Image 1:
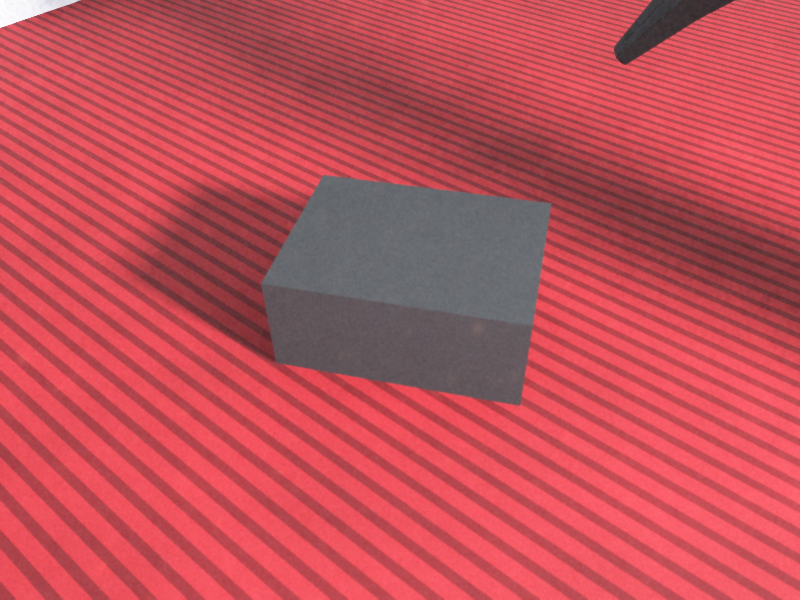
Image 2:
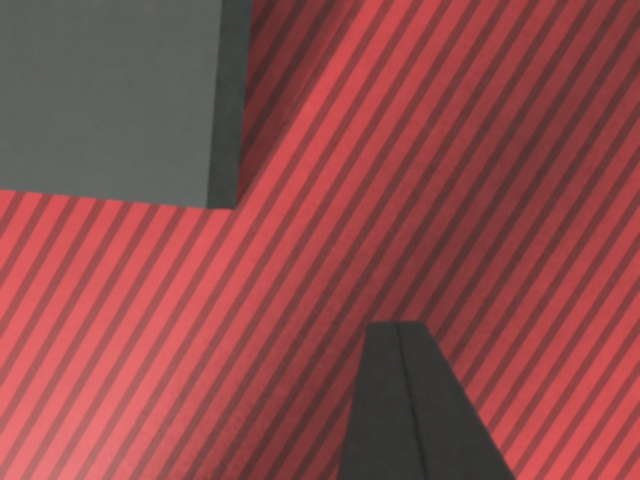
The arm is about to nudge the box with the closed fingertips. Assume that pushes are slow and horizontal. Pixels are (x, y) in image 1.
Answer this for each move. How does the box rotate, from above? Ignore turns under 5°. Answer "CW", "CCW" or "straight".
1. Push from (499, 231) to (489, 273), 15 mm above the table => CW
